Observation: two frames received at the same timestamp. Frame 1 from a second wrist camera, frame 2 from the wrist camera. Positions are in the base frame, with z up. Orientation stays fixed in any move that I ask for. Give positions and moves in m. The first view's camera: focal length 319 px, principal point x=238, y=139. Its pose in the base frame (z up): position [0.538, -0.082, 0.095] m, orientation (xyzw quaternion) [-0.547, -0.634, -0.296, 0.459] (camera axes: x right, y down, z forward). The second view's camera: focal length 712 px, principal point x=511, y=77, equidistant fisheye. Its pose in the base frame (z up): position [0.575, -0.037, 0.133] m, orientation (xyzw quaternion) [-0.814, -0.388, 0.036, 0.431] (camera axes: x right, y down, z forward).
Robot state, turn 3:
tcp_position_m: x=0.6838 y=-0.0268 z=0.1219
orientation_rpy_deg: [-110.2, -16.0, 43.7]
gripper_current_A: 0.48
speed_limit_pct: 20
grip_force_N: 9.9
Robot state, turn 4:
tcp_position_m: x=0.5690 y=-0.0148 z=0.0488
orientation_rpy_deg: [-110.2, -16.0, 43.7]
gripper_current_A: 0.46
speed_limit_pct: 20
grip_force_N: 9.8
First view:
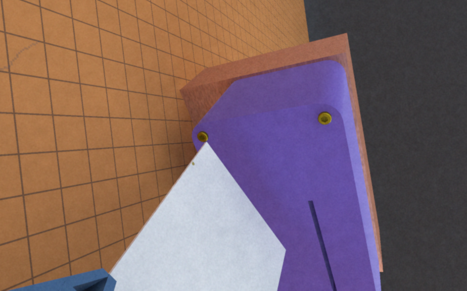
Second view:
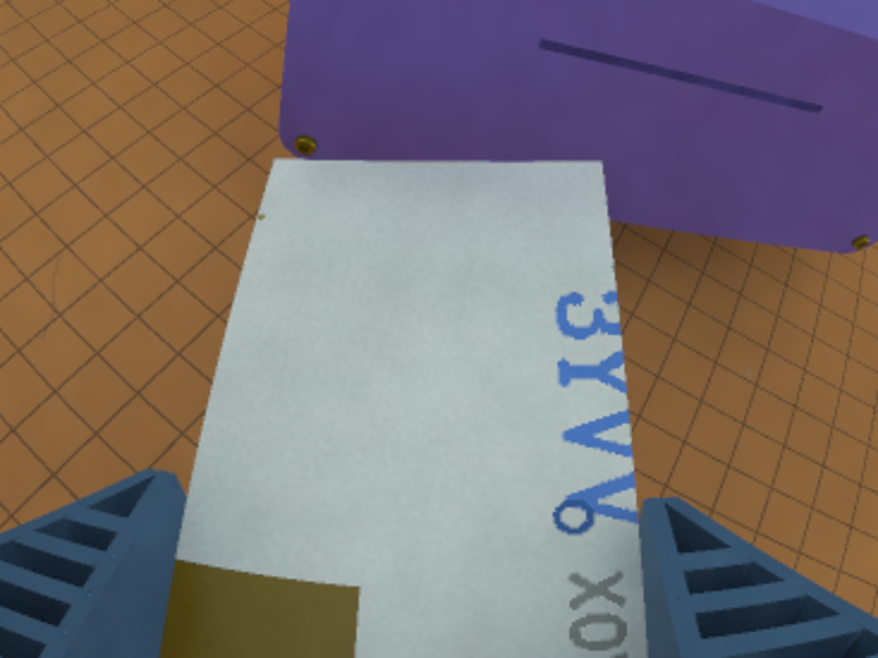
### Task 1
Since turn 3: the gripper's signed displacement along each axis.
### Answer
x=-0.1148 y=0.0120 z=-0.0731

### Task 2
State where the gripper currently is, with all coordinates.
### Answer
x=0.5690 y=-0.0148 z=0.0488

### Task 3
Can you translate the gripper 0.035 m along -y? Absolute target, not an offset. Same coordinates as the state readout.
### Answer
x=0.5690 y=-0.0498 z=0.0488
